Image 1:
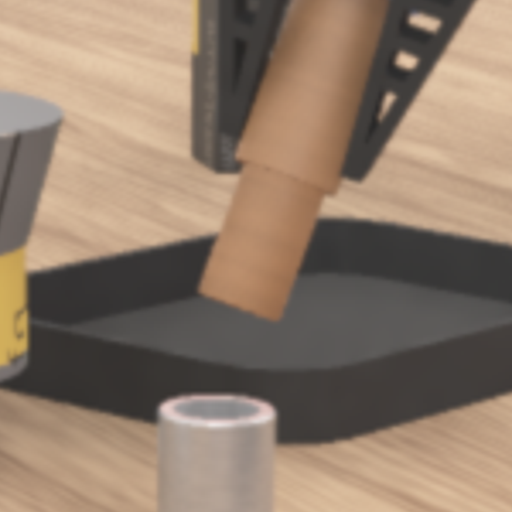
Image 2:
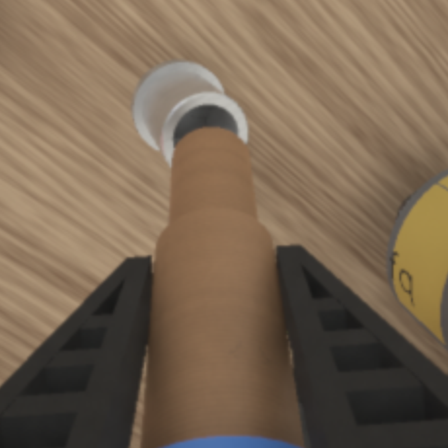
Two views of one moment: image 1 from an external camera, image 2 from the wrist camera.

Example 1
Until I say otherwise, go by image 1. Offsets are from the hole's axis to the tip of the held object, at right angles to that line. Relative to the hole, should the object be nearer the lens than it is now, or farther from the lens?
Farther
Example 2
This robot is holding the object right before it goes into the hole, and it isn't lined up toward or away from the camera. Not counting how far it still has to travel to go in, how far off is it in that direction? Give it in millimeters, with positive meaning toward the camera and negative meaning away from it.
+3.4 mm
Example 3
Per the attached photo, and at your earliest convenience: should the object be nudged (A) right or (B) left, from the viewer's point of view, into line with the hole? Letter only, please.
B
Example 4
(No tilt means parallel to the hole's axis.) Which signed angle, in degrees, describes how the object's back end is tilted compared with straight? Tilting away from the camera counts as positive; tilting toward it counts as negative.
+14°
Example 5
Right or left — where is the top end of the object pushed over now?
It is pushed over to the right.
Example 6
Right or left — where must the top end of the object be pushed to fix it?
It must be pushed to the left.
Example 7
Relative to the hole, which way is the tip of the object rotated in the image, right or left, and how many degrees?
Left, 19 degrees
